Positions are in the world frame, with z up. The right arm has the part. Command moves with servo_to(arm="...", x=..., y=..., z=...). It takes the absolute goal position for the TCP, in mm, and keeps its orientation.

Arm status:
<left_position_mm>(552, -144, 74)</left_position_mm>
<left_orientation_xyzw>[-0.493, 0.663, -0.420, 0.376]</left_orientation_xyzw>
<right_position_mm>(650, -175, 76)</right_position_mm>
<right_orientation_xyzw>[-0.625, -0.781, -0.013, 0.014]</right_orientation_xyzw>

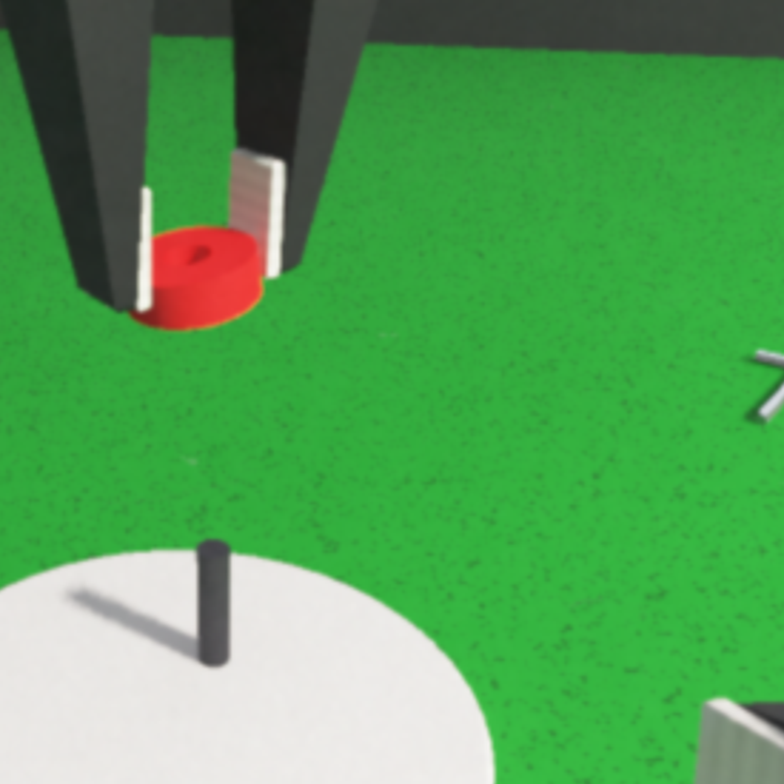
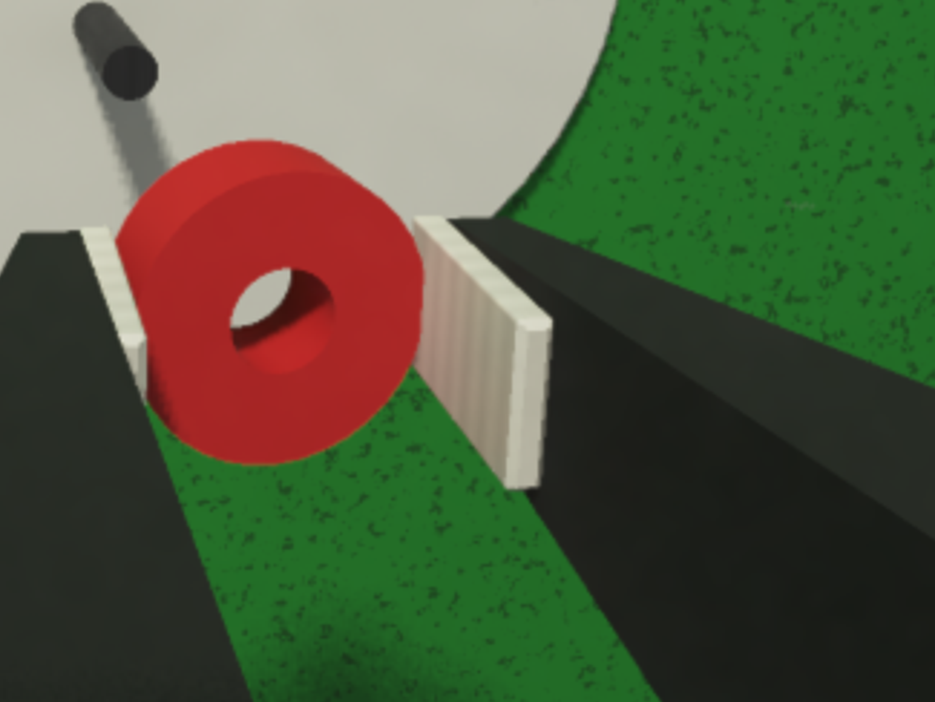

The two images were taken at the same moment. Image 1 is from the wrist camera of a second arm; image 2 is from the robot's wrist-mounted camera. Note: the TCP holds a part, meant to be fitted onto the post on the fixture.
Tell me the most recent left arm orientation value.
[-0.493, 0.663, -0.420, 0.376]
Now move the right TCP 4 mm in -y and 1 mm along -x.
servo_to(arm="right", x=649, y=-179, z=76)
